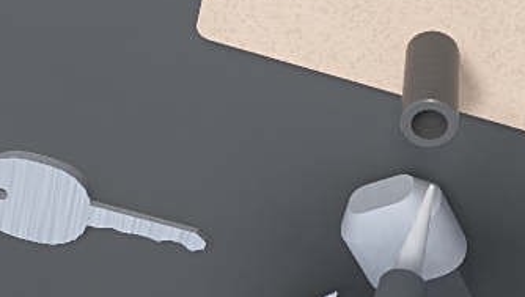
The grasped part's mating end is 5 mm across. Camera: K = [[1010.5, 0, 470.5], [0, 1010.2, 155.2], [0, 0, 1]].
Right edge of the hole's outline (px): (447, 125)
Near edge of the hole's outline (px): (429, 109)
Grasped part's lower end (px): (431, 186)
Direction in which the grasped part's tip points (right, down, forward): [0.15, -0.61, 0.78]

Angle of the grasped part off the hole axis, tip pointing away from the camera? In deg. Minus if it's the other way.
-1

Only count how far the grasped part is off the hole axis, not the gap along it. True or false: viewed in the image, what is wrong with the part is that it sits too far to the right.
True

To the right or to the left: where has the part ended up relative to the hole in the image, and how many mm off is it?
To the right, 1 mm
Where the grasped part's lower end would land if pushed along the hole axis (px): (435, 84)

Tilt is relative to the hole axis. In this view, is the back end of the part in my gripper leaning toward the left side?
Yes

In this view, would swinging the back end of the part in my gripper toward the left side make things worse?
Yes
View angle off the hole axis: 36°
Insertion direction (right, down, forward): [-0.01, -0.61, 0.79]

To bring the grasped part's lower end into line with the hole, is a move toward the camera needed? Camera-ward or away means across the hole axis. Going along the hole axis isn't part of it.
No

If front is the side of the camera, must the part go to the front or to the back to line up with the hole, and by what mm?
To the back, 10 mm.
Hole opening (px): (429, 124)
